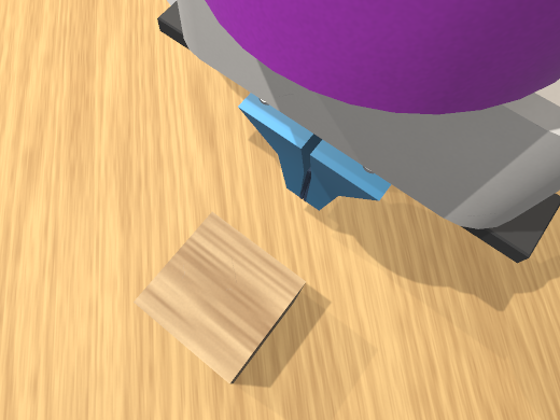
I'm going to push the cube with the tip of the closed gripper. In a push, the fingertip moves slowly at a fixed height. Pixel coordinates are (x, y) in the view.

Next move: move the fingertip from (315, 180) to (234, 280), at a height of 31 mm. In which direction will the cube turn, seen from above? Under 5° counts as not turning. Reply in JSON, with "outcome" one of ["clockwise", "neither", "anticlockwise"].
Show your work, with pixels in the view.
In the view, it goes mostly down.
The center of mass is at (223, 302). Projected to the push's height, it's at (221, 297).
The push's line passes through the center of mass.
Pushing down, through the center of mass, slides it with almost no turn.
Answer: {"outcome": "neither"}
